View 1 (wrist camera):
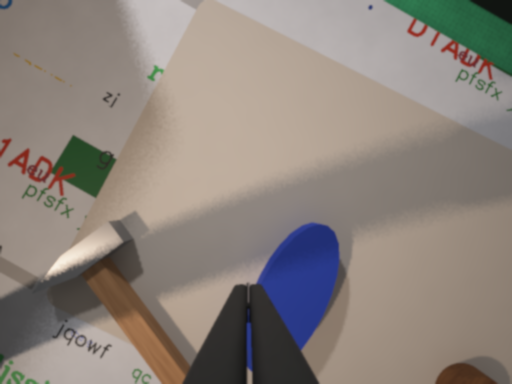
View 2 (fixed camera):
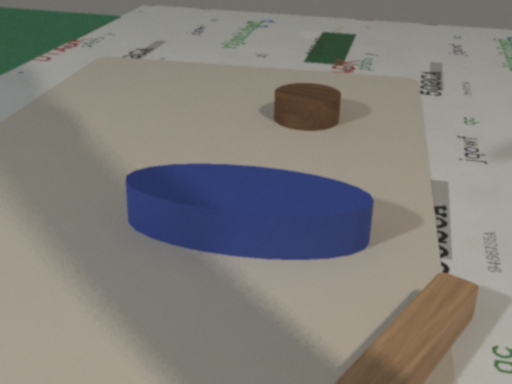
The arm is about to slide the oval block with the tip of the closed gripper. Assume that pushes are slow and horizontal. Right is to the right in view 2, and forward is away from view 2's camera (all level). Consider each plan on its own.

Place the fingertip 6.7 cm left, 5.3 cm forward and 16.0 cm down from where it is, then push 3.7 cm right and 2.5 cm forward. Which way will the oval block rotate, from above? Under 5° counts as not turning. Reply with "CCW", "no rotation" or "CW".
CW

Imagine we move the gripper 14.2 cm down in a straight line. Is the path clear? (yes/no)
yes

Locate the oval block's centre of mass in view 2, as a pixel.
(246, 208)

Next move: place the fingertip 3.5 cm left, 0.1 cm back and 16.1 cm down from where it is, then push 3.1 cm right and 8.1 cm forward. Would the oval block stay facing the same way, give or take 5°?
No

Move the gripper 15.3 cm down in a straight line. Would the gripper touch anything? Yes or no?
No

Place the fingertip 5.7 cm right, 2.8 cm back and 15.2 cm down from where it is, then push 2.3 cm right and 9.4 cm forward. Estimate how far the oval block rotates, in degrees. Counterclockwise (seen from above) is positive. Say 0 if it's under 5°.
37

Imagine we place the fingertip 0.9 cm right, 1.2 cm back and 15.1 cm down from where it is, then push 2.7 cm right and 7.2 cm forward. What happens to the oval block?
It slides along with almost no turn.
